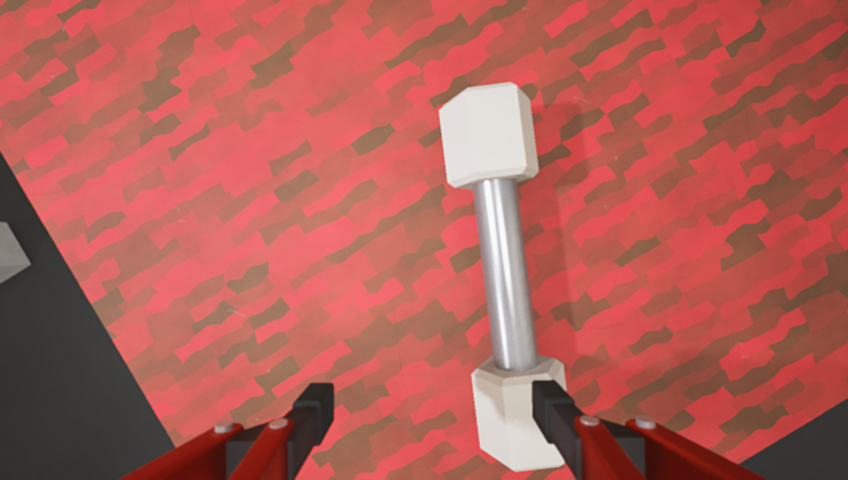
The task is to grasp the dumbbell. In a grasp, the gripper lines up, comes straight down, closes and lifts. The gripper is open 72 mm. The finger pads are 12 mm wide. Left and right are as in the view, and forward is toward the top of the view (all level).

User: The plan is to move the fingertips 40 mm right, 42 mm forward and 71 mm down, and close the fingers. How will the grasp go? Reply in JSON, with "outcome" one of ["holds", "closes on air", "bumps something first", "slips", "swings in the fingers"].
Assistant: {"outcome": "holds"}

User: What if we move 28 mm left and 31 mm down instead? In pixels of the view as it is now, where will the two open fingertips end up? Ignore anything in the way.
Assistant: [289, 372] and [449, 370]

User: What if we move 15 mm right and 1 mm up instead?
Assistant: [374, 403] and [572, 401]

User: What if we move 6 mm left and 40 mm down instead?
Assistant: [343, 366] and [495, 364]

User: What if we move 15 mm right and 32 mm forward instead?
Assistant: [376, 313] and [573, 310]

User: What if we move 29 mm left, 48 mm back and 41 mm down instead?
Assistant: [296, 465] and [447, 464]

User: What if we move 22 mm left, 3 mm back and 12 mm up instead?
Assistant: [259, 424] and [474, 422]

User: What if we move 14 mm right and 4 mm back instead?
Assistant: [371, 414] and [569, 412]
